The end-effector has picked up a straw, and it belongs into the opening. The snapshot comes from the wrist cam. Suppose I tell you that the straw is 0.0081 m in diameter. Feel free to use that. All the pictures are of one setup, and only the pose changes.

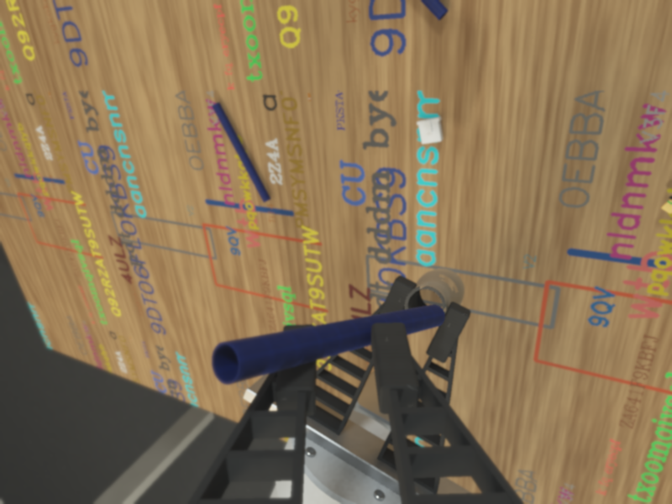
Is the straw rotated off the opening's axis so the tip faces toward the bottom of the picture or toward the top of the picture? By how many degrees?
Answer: down, 1°
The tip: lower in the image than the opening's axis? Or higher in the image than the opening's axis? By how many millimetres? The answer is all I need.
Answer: lower, 2.6 mm
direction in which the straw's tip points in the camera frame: [0.58, 0.02, 0.82]
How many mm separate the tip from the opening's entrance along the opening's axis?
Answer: Can't tell exactly when looking along the axis: roughly 0 to 18 mm. A look from the side would settle it.

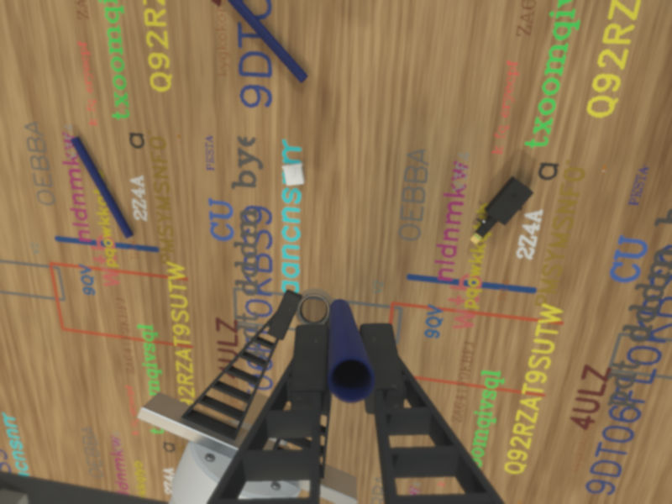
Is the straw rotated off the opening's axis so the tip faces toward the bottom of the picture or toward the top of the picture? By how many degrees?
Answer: up, 6°
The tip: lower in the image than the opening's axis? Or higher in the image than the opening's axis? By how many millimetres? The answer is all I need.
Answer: higher, 0.9 mm
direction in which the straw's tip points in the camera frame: [-0.01, 0.00, 1.00]
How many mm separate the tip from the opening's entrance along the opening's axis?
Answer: Can't tell exactly when looking along the axis: roughly 28 to 50 mm. A look from the side would settle it.

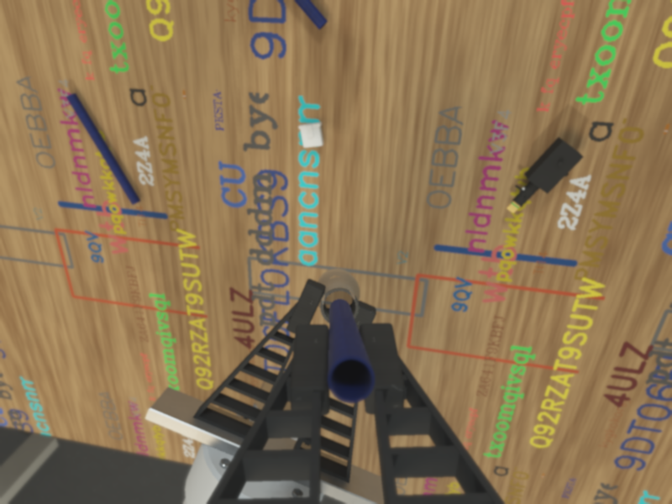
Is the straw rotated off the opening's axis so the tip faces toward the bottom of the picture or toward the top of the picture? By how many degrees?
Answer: 0°
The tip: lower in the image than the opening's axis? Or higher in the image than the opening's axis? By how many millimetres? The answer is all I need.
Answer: 0.0 mm
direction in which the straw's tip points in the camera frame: [-0.01, 0.00, 1.00]
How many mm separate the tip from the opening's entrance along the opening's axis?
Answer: Can't tell exactly when looking along the axis: roughly 0 to 19 mm. A look from the side would settle it.

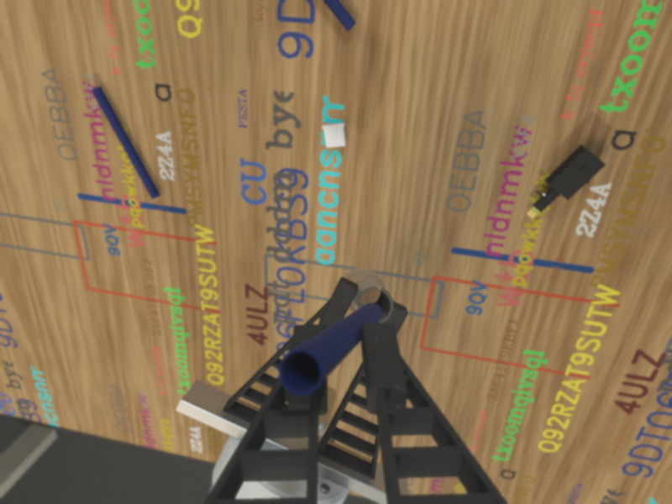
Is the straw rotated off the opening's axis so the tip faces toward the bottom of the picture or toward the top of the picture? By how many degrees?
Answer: down, 1°
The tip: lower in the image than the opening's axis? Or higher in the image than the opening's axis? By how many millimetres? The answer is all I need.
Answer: lower, 1.5 mm
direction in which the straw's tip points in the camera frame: [0.20, 0.02, 0.98]
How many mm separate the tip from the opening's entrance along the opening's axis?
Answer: Can't tell exactly when looking along the axis: roughly 3 to 24 mm. A look from the side would settle it.

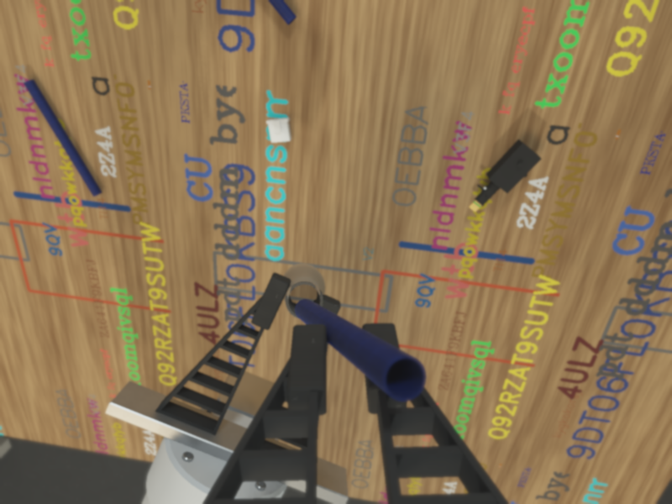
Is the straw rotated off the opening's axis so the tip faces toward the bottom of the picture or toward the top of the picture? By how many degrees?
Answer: 0°
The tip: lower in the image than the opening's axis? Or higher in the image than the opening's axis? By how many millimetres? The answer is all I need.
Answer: lower, 2.2 mm
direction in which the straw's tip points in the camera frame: [-0.24, 0.00, 0.97]
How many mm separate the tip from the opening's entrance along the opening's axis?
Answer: Can't tell exactly when looking along the axis: roughly 4 to 24 mm. A look from the side would settle it.

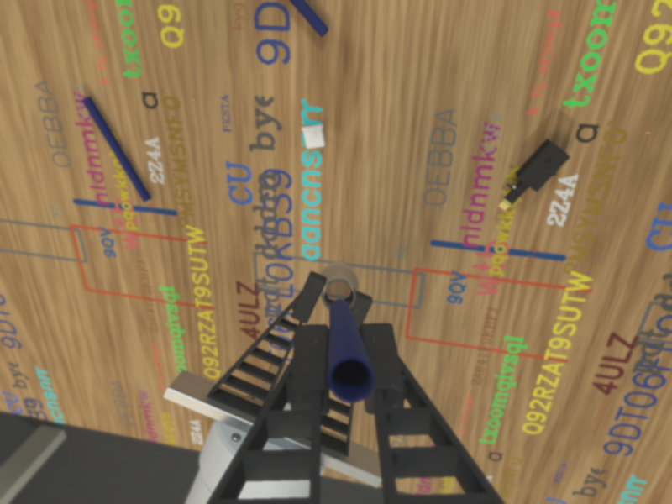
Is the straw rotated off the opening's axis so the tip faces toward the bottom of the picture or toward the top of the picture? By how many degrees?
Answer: down, 1°
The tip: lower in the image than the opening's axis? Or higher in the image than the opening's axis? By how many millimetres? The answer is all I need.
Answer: lower, 2.1 mm
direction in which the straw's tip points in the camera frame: [-0.01, 0.00, 1.00]
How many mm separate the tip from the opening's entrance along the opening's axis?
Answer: Can't tell exactly when looking along the axis: roughly 20 to 42 mm. A look from the side would settle it.
